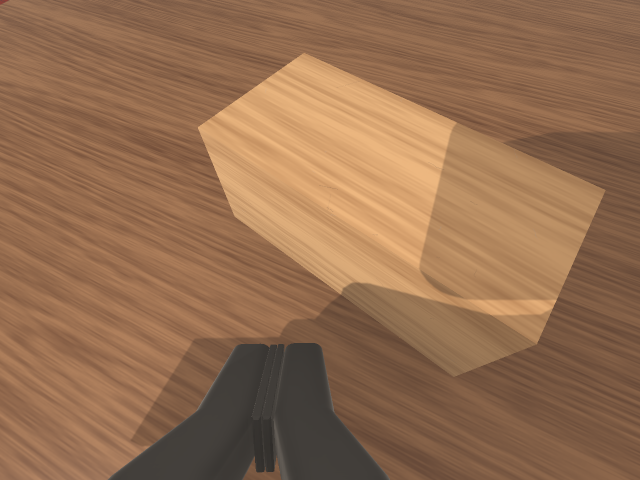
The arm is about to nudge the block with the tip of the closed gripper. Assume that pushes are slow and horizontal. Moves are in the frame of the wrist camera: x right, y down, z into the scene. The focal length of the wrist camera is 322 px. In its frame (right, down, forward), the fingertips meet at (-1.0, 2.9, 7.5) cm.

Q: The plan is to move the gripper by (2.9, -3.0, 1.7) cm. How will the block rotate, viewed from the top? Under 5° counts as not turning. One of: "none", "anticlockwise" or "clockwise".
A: anticlockwise

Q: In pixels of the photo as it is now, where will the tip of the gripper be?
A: (387, 238)

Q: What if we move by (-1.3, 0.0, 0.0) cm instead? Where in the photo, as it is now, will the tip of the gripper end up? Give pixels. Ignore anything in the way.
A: (223, 365)

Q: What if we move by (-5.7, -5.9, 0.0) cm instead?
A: (32, 112)

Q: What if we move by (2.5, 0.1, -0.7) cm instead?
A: (394, 385)

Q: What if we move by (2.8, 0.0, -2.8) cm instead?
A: (444, 438)

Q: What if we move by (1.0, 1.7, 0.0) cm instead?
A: (322, 438)
